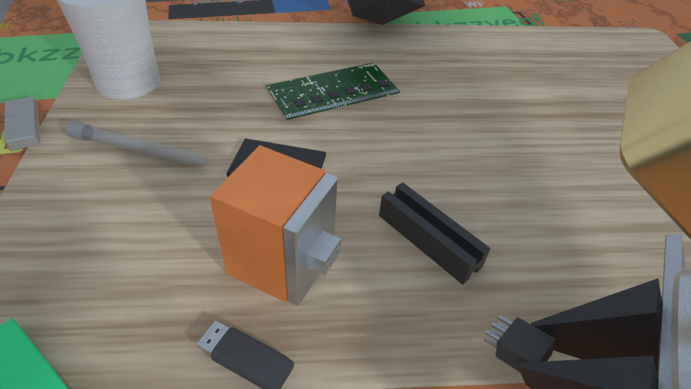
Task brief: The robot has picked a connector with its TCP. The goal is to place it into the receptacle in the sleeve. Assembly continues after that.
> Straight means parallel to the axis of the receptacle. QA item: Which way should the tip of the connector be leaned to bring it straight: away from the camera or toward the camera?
The tip should be leaned 20° toward the camera.
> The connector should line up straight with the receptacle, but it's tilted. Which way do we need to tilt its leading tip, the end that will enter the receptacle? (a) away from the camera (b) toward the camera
b
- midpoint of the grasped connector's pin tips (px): (491, 327)
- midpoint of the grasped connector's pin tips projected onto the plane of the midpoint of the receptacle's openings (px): (334, 258)
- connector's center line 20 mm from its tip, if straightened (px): (536, 347)
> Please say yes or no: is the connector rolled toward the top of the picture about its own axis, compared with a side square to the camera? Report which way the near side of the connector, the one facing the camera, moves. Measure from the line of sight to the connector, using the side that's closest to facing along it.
yes
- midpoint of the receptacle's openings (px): (333, 256)
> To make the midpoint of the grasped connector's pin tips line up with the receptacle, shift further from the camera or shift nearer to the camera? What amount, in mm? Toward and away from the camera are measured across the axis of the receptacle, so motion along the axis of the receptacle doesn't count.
nearer, 3 mm
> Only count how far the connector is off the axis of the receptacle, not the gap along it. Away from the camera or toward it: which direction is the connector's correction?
Toward the camera.
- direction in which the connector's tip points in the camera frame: [-0.71, -0.38, 0.59]
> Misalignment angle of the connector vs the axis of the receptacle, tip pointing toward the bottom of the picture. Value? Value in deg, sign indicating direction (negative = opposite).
-8
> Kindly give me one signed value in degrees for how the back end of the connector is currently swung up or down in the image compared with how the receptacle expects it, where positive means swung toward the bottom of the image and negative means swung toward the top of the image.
+8°
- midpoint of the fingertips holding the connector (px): (527, 353)
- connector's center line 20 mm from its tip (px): (533, 353)
